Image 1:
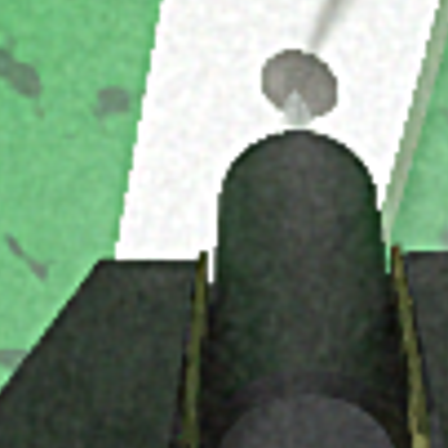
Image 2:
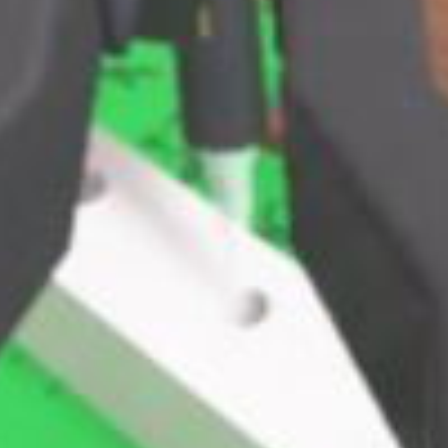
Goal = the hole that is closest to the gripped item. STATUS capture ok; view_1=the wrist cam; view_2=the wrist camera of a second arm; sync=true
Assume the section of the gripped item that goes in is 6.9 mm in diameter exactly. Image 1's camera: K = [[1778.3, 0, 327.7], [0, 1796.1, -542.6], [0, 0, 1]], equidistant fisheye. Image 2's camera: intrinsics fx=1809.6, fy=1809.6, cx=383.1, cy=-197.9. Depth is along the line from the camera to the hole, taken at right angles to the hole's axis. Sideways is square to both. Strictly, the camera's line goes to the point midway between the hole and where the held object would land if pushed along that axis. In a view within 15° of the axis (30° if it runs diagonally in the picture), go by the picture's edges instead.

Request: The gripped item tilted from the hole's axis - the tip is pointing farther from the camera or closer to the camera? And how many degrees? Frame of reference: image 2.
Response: 22 degrees closer

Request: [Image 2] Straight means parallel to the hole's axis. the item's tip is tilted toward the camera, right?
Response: yes

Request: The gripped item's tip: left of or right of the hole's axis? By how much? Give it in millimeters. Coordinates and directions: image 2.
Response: 0.1 mm left

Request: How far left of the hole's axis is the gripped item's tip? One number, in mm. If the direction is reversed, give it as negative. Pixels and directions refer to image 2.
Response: 0.1

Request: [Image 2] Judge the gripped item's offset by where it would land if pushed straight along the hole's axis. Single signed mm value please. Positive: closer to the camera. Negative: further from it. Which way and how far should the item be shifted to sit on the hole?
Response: 0.8

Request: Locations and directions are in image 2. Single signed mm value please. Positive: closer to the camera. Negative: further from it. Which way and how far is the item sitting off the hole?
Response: -0.8
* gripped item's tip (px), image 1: [295, 100]
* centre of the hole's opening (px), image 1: [299, 85]
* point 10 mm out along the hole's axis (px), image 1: [264, 149]
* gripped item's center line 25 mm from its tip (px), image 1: [298, 221]
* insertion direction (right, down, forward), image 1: [0.27, -0.23, 0.94]
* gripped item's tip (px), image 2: [241, 286]
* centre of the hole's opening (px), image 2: [243, 307]
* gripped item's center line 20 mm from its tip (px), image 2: [227, 145]
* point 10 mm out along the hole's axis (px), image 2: [238, 254]
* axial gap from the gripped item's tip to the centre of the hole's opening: 3.1 mm
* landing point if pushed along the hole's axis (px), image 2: [242, 303]
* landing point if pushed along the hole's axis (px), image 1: [305, 80]
